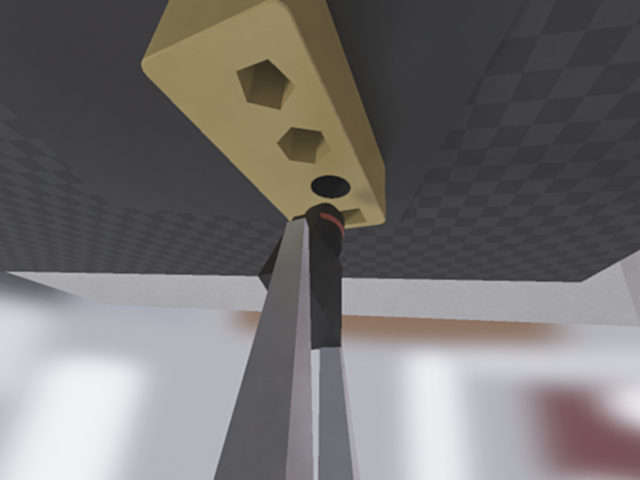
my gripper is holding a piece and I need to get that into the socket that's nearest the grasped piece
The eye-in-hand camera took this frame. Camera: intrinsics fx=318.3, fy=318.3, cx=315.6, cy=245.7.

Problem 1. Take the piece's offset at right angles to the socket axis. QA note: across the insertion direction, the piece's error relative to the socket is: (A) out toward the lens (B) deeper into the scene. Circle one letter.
B

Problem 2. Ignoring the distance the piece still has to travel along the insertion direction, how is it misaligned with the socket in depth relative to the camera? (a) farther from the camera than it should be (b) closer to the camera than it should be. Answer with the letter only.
a

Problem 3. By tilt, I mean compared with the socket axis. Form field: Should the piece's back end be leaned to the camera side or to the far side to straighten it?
The back end should be leaned 26° to the far side.

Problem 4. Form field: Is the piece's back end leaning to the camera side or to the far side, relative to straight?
The back end leans 26° to the camera side.

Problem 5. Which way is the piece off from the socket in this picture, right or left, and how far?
Left, 1 mm

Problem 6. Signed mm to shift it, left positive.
-1 mm

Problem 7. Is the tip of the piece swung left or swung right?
It's swung right.
